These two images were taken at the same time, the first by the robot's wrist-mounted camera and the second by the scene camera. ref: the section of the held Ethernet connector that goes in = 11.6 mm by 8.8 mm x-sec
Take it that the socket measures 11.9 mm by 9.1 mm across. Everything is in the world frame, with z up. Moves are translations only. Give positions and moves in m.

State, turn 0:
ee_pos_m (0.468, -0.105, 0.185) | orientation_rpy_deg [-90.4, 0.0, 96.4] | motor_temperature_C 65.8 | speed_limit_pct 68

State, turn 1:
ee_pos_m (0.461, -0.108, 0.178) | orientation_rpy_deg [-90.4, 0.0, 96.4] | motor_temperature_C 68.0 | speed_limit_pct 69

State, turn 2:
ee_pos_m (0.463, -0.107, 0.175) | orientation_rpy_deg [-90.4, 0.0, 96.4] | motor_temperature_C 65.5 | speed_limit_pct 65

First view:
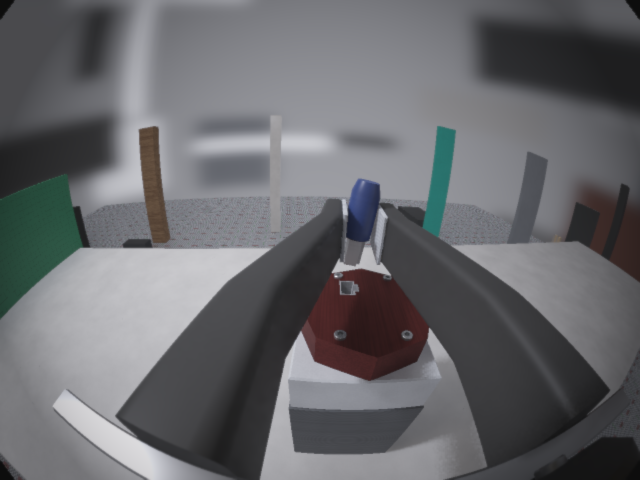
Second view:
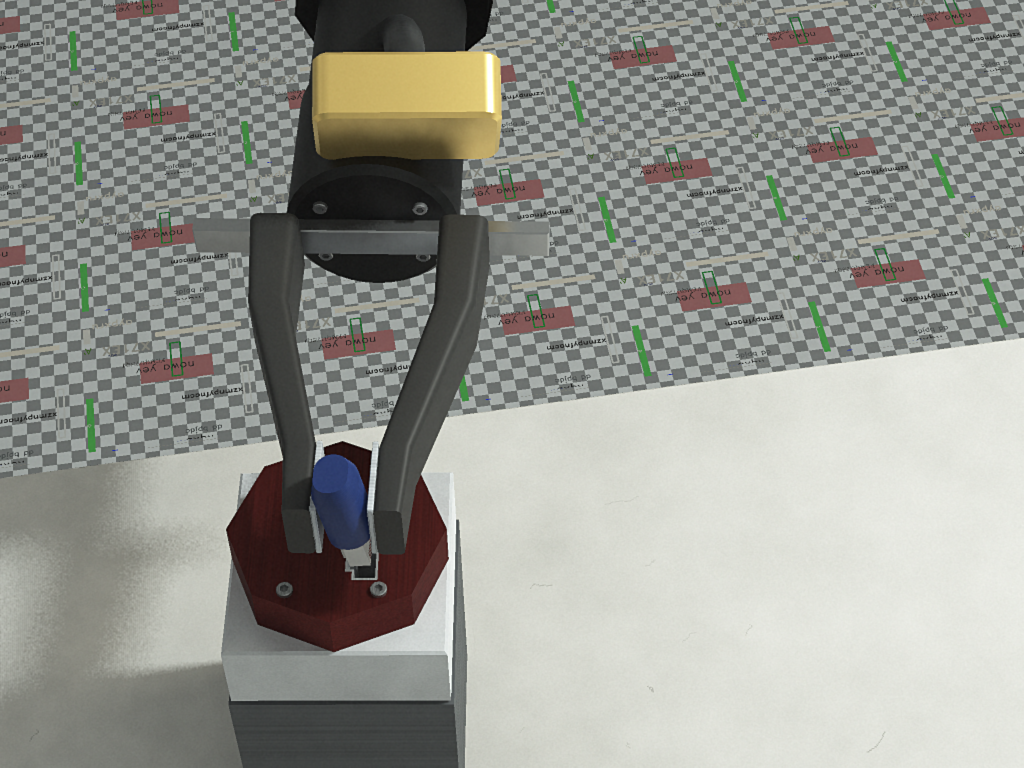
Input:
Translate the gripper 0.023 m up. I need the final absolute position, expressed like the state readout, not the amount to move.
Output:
(0.463, -0.107, 0.198)
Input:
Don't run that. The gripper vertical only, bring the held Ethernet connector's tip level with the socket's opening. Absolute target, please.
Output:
(0.463, -0.107, 0.161)
